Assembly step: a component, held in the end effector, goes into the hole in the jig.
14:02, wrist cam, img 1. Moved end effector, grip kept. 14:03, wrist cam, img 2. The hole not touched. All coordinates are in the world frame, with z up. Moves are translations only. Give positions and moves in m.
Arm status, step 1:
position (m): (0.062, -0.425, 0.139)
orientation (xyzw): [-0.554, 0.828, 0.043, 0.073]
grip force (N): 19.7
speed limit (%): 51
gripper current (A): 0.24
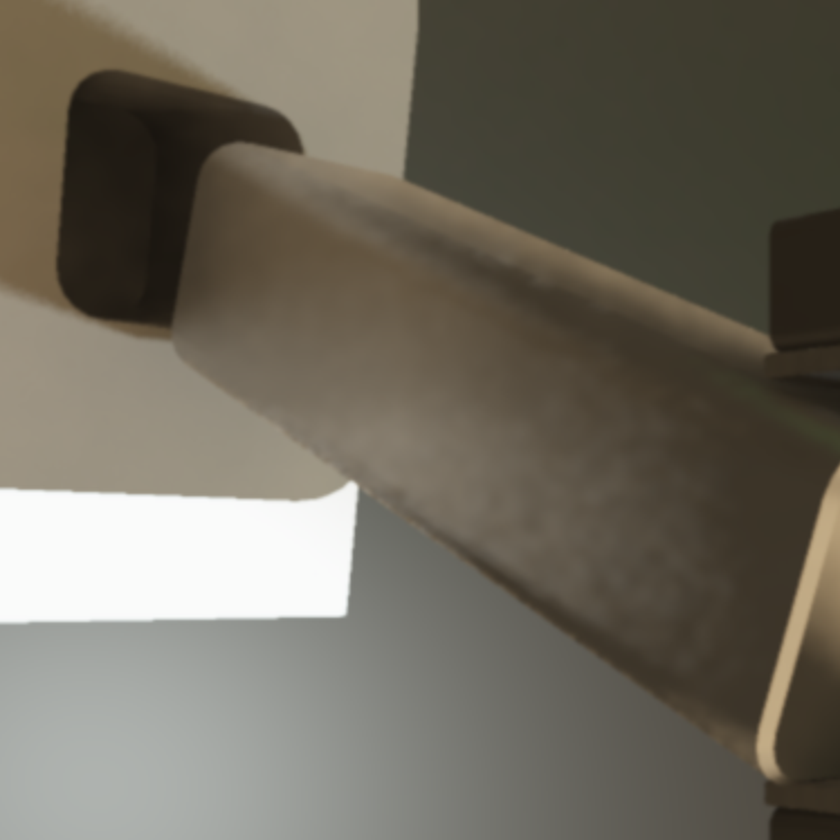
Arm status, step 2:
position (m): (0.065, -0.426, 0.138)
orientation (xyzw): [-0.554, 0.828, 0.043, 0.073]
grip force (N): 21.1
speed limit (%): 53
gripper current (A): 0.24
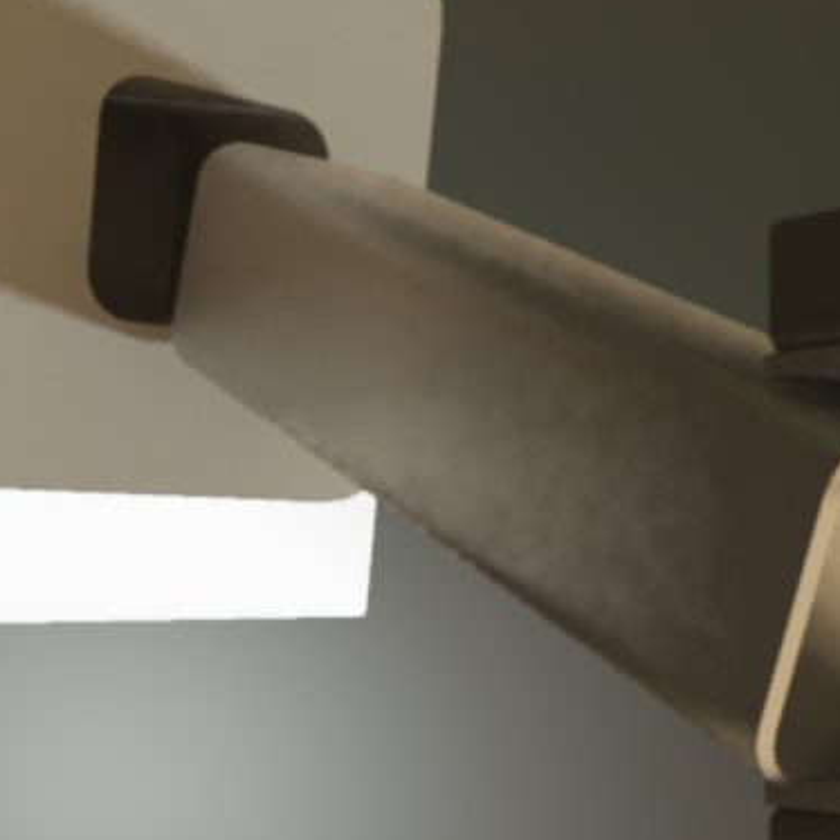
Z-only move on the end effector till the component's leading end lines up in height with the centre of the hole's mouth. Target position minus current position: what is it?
(0.000, 0.000, -0.012)

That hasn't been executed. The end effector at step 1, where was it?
(0.062, -0.425, 0.139)
